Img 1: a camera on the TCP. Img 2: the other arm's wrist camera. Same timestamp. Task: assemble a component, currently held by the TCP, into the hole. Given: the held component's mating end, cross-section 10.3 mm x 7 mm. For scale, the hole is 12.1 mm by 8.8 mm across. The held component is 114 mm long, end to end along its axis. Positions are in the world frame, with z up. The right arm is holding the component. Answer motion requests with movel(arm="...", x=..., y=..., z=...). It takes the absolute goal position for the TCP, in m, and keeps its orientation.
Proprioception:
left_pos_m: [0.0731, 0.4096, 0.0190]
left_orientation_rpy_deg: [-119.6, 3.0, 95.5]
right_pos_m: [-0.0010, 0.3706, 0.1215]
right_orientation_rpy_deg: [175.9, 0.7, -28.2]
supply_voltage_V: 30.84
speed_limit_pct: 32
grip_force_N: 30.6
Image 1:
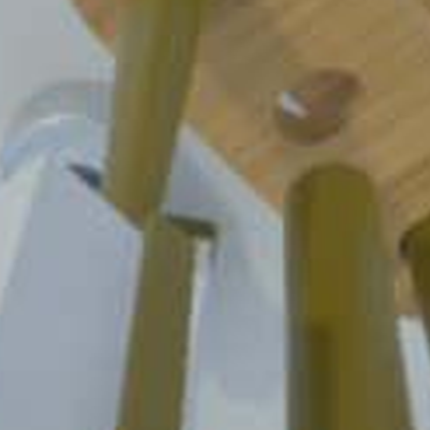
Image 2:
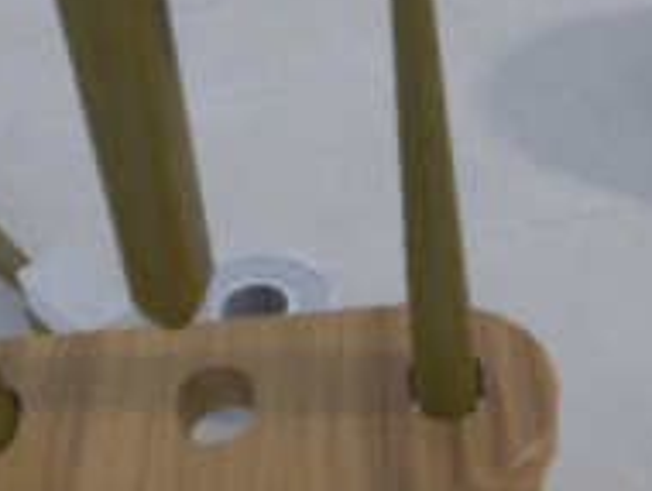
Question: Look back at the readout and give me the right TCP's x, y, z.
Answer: [-0.0010, 0.3706, 0.1215]
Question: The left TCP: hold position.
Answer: movel(arm="left", x=0.0731, y=0.4096, z=0.0190)
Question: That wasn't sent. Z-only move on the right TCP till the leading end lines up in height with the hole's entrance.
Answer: movel(arm="right", x=-0.0010, y=0.3706, z=0.1073)
